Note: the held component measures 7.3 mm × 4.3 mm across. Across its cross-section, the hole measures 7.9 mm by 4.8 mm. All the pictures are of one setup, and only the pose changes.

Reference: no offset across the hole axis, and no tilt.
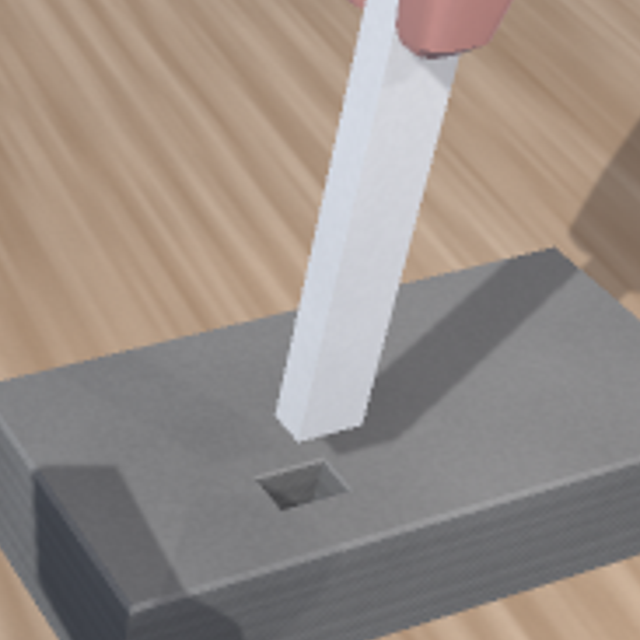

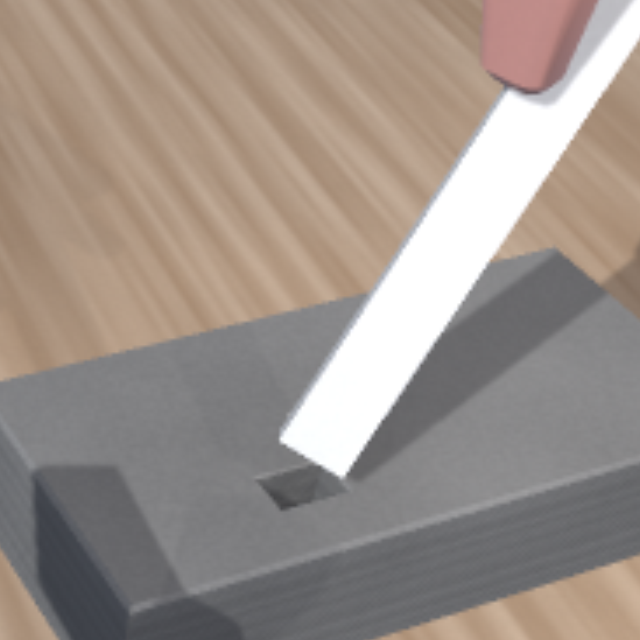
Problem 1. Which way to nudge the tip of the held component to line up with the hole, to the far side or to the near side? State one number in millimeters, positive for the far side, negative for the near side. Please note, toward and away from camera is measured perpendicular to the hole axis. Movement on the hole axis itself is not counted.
-0.2
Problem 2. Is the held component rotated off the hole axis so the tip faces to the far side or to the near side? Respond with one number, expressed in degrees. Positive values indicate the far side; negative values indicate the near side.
-28
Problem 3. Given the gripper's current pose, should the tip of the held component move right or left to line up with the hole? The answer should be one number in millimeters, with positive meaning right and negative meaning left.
0.0
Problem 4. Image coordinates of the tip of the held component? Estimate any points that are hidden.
(310, 454)
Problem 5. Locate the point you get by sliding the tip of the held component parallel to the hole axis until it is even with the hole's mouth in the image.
(303, 482)

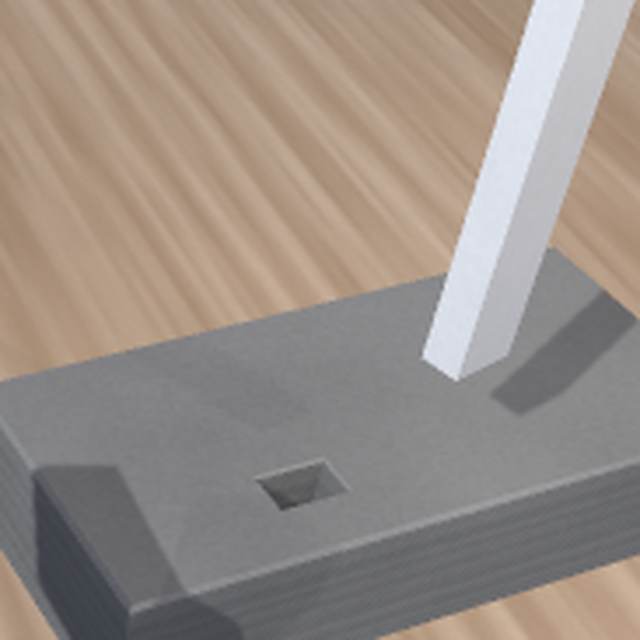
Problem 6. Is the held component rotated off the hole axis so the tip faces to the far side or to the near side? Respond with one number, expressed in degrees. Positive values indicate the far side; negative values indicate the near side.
-1
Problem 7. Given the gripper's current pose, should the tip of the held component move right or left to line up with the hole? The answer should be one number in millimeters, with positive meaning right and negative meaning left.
-11.7
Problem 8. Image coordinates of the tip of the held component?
(464, 356)
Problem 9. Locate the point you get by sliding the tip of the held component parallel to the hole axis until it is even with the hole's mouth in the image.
(422, 494)

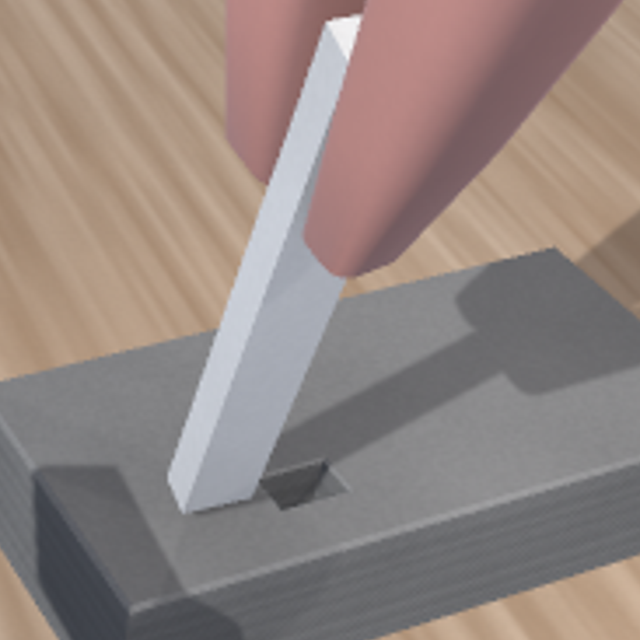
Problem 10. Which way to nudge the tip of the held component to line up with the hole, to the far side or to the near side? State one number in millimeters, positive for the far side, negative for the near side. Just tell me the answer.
7.2
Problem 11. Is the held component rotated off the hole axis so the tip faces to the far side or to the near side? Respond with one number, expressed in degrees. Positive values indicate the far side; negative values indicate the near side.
15
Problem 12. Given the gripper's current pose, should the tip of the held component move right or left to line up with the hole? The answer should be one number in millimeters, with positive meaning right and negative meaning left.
9.0
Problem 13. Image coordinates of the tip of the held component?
(209, 487)
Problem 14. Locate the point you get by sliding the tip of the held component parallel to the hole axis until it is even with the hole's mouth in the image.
(204, 510)

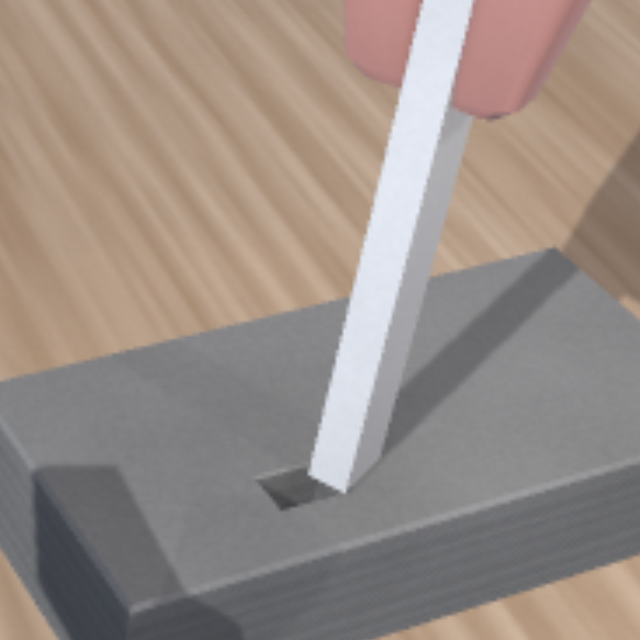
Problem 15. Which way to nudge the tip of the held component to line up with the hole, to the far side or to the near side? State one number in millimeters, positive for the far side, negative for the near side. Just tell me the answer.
-3.6
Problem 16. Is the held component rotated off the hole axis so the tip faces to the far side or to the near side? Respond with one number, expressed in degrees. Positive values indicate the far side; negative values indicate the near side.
-2
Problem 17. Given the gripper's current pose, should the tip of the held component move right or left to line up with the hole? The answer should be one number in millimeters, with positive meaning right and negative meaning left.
-3.6
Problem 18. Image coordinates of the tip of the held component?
(344, 466)
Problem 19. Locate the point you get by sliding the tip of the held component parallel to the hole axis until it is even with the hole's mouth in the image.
(343, 469)

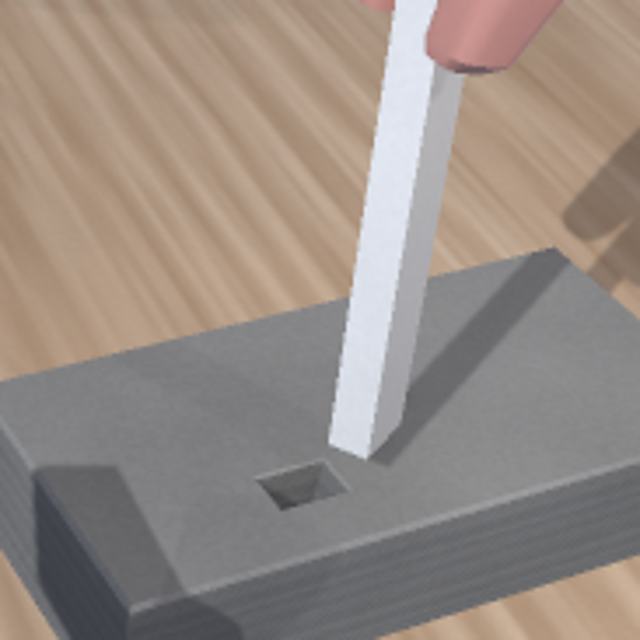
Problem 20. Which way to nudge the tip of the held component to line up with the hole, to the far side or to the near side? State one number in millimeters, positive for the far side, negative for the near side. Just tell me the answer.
-4.1
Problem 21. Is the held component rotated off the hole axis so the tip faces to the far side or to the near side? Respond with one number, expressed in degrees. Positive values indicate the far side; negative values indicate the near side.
-2
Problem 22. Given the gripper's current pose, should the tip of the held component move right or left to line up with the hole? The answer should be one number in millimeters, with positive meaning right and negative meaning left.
-4.7
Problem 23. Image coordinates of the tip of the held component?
(364, 433)
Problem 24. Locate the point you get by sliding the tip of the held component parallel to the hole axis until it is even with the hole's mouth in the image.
(355, 469)

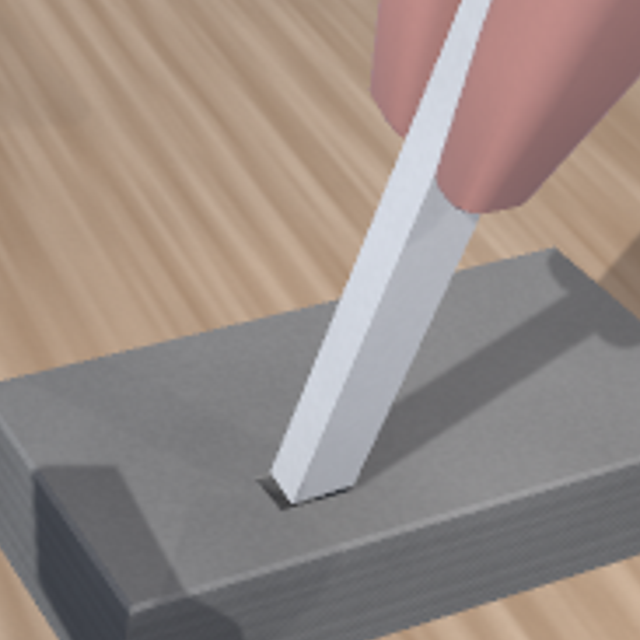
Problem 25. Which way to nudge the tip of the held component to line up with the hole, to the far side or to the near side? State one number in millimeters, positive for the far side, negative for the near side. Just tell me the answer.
1.2
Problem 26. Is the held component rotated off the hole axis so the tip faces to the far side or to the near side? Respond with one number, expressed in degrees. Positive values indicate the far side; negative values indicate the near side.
8
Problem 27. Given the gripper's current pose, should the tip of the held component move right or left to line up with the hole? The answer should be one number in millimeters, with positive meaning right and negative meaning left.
-0.7
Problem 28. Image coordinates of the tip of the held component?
(312, 478)
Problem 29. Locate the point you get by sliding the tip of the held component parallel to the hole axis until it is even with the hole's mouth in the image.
(308, 492)

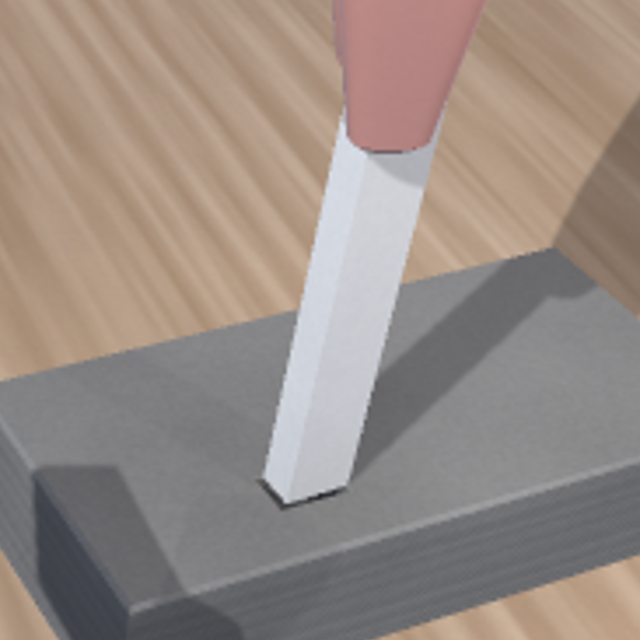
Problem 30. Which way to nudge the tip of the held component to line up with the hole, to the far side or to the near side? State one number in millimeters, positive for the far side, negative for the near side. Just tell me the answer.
-0.2
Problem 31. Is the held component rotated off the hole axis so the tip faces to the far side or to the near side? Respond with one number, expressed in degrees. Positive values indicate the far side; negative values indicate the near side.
0
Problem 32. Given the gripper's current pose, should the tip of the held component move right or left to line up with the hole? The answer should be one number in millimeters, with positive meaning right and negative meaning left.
-0.2
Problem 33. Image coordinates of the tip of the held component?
(305, 481)
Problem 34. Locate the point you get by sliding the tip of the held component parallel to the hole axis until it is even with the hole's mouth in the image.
(305, 482)
